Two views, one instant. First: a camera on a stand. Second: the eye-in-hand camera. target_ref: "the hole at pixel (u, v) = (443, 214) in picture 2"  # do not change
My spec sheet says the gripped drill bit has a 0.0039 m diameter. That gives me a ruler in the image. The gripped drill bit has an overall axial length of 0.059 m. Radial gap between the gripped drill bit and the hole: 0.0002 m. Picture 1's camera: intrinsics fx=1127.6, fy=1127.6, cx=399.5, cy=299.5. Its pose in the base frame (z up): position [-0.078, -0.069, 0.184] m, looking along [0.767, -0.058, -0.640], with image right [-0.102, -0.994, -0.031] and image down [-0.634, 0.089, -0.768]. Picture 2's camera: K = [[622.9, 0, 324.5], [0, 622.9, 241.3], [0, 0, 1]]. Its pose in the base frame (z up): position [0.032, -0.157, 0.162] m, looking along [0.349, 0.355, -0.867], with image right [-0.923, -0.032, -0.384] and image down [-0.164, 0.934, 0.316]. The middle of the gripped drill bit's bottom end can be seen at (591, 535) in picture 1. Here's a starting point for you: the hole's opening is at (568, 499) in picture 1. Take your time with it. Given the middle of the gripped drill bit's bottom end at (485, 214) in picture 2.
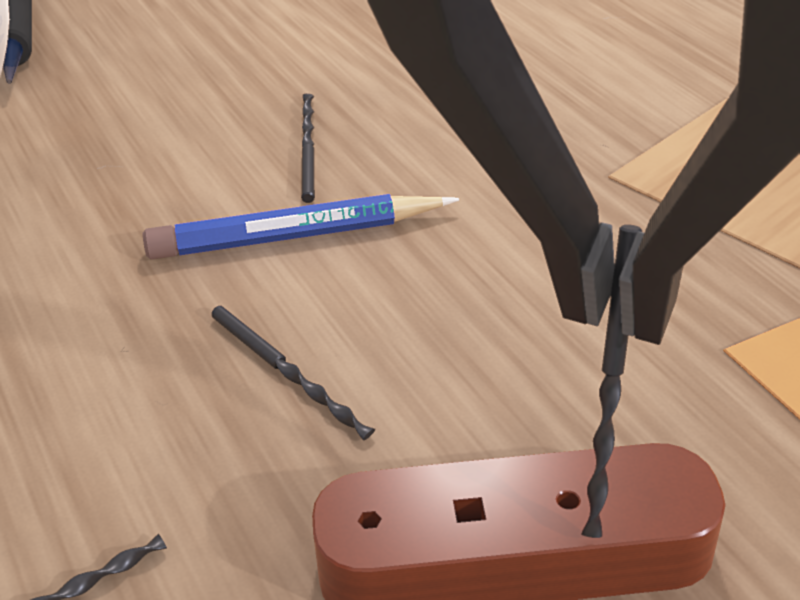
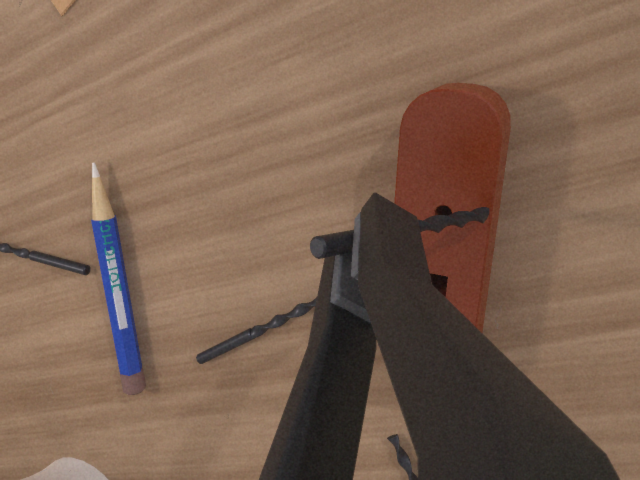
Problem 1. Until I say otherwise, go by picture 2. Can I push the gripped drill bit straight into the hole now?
Not yet. Tilt the gripped drill bit's tail end 20° right and 8° down in the image, pivoting on its leading end. Shift the gripped drill bit 10 mm left and 2 mm down in the image. Then guide it straight in.
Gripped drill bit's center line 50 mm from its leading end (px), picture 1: (624, 275)
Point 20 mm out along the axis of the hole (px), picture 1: (575, 427)
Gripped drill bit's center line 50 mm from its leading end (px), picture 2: (349, 241)
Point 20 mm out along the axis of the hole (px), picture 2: (422, 239)
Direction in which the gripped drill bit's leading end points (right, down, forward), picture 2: [0.67, -0.13, 0.73]
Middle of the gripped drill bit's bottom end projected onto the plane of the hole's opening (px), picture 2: (486, 212)
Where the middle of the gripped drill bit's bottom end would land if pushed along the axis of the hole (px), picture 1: (590, 541)
